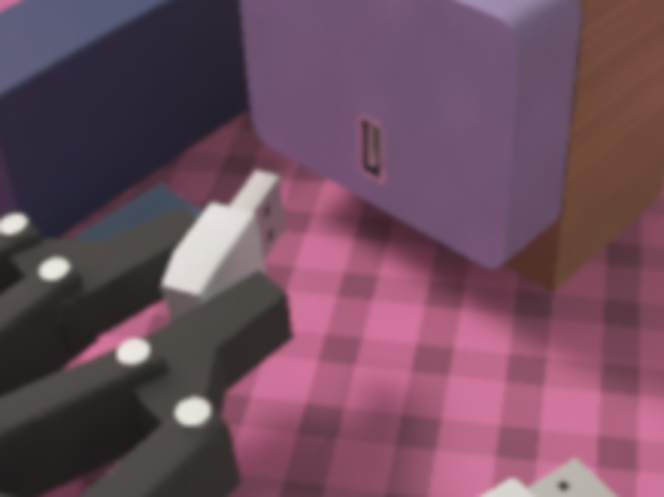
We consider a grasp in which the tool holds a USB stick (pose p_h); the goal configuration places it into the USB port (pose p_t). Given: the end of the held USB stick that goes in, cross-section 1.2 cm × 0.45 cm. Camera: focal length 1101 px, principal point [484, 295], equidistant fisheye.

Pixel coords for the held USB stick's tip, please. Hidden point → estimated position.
[271, 200]
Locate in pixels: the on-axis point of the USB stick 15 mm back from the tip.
[232, 256]
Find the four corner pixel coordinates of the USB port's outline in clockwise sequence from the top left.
[361, 117], [380, 127], [381, 179], [363, 170]
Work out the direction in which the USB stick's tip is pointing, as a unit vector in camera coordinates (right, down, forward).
[0.30, -0.66, 0.68]
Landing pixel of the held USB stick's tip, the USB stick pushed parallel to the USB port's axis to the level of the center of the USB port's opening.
[371, 133]
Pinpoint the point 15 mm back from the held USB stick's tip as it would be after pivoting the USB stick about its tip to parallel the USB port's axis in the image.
[206, 244]
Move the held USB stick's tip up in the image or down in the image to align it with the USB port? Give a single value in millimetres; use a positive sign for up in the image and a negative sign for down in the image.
-2
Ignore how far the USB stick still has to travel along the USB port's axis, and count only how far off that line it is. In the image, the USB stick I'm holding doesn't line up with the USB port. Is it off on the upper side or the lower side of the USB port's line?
upper
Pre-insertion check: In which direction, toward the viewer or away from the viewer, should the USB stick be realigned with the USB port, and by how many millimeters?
Away from the viewer, 3 mm
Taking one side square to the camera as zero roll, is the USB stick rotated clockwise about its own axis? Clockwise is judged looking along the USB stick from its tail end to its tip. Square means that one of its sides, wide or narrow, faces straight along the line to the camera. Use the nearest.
No
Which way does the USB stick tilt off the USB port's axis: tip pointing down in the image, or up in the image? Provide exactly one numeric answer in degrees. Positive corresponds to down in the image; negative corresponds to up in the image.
-15
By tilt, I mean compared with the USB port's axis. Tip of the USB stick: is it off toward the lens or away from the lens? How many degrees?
Away from the lens, 14°
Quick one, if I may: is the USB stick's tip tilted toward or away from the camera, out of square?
Away
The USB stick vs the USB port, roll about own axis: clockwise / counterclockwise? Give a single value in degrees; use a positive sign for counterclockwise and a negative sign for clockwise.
0
